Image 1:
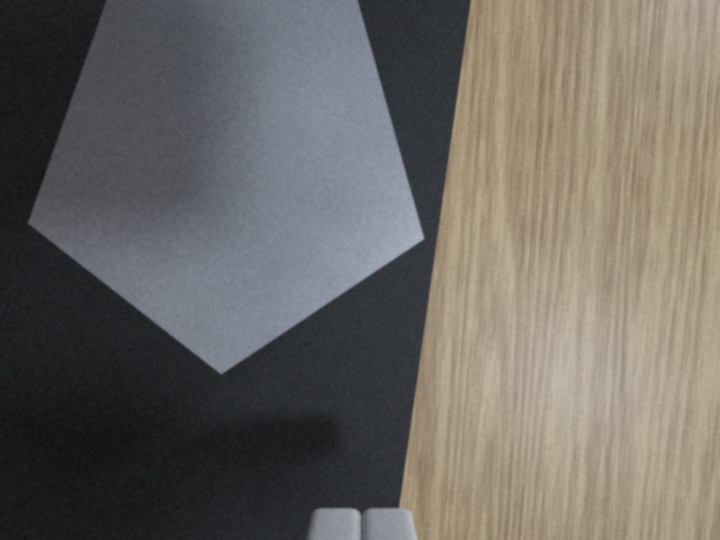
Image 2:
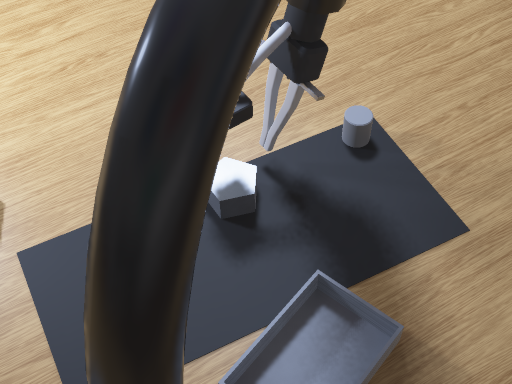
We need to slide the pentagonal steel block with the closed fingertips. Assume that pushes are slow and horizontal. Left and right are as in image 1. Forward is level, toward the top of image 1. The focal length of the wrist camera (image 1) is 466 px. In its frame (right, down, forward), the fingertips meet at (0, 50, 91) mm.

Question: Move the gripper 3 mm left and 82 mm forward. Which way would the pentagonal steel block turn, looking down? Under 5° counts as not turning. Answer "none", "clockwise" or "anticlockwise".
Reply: anticlockwise

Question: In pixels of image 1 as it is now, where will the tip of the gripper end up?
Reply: (346, 103)

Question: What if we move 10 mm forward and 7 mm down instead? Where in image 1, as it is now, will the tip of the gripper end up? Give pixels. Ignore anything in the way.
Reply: (361, 459)

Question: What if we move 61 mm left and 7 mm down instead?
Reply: (73, 508)

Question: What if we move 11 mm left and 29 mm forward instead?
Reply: (304, 379)
